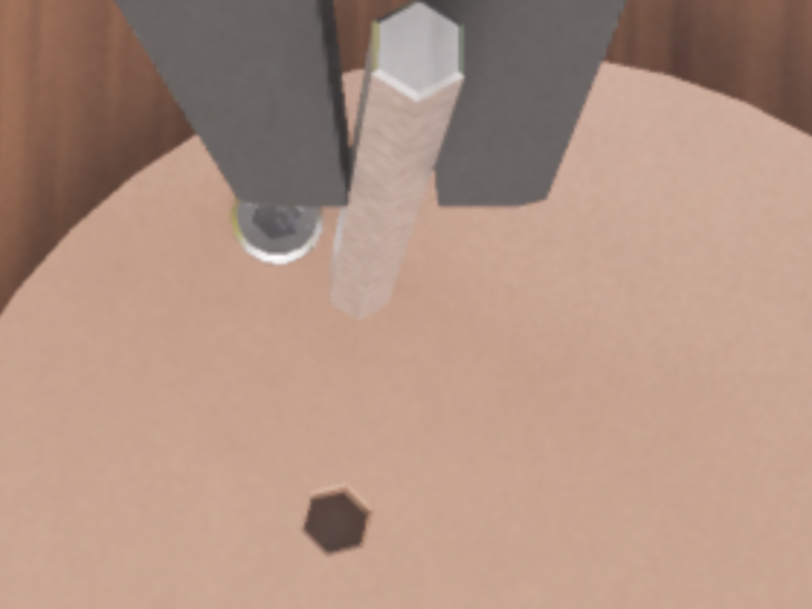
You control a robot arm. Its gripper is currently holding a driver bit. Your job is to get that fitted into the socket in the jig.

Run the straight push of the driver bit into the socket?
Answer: Not yet. Roll the driver bit 14 degrees clockwise, as seen from its upper end. Shift the driver bit 1.2 mm left and 15.1 mm toward the bottom of the picture. Then slide it straight in.
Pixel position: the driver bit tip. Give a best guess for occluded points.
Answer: [358, 287]
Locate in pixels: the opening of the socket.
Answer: [336, 519]
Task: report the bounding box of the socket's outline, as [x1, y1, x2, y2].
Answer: [304, 487, 369, 551]
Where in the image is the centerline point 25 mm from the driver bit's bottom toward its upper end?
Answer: [375, 220]
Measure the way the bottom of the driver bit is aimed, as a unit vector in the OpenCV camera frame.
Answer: [-0.08, 0.02, 1.00]
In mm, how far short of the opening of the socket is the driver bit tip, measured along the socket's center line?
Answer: Hard to tell when looking along the axis: roughly 0 to 10 mm. A look from the side would help.
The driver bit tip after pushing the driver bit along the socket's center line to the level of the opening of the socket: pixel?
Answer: [355, 300]
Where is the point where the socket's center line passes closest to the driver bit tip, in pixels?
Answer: [339, 513]
